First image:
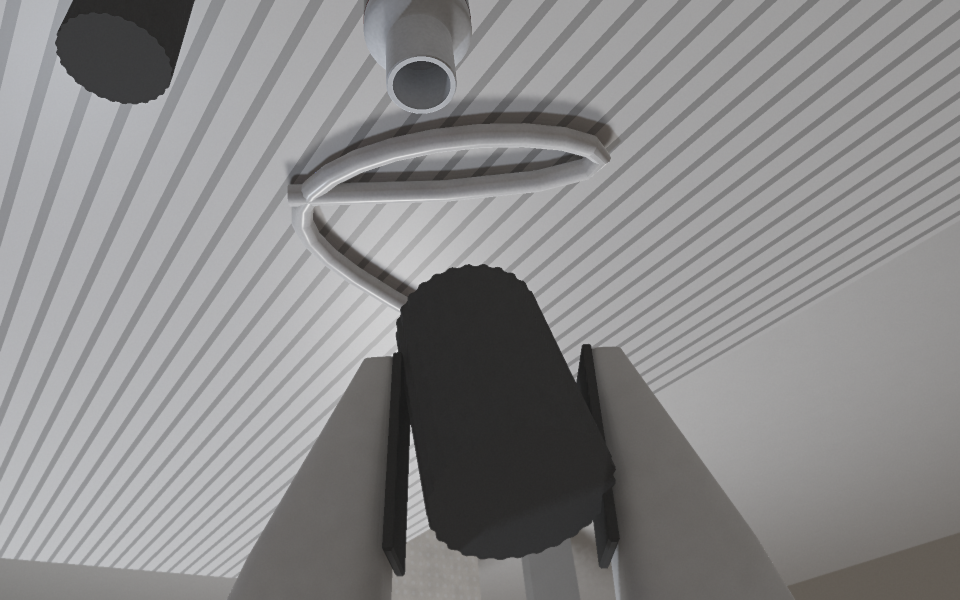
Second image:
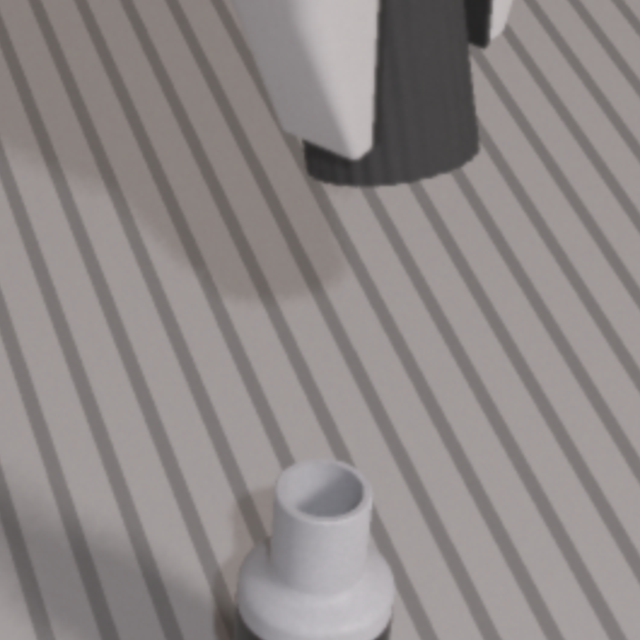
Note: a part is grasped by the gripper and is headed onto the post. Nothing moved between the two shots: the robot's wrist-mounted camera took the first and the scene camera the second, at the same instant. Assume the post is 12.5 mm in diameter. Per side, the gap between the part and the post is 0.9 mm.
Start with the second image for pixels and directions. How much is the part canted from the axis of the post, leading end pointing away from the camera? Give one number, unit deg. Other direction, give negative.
-16
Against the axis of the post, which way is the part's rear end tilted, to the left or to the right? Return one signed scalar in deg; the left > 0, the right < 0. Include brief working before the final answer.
Leading end at [392, 158]
10 mm back along its center line: [382, 73]
If it were straight, that would be at [399, 83]
The difference has a component of 18.5 px to the left
At about 8.93 px/mm, that's 18.5 / 8.93 = 2.1 mm
Its rear end leans asin(2.1 / 10) = 12° that way, so its leading end points to the right
Answer: +12
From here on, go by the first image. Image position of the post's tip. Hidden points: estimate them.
[421, 86]
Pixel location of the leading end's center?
[467, 326]
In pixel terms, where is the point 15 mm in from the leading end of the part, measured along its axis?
[491, 399]
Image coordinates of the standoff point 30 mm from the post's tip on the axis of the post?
[429, 208]
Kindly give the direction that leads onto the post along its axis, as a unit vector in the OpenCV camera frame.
[-0.09, -0.79, 0.60]
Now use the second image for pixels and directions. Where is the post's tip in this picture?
[323, 489]
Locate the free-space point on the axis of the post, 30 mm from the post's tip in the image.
[338, 302]
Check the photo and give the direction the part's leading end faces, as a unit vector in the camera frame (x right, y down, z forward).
[0.14, 0.91, 0.38]
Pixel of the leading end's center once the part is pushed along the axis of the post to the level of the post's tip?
[362, 483]
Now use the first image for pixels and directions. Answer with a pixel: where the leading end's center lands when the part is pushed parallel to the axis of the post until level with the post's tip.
[445, 99]
